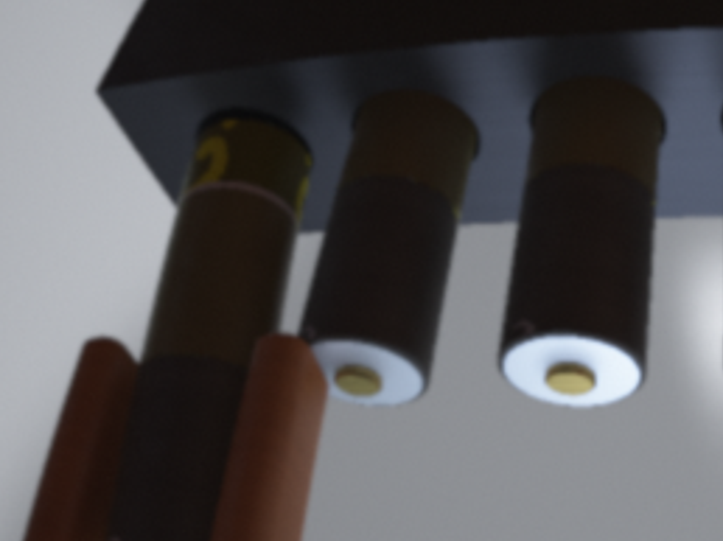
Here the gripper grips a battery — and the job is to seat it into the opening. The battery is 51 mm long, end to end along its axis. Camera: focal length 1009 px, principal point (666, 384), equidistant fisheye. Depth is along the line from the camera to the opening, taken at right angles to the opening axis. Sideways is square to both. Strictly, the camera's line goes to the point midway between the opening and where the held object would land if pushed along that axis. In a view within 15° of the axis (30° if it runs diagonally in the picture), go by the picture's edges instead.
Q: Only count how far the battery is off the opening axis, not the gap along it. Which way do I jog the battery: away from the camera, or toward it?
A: away
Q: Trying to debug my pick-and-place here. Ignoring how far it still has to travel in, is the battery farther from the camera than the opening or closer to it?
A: Closer
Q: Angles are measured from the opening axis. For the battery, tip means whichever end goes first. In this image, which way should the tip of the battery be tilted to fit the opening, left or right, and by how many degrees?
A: Right, 5 degrees
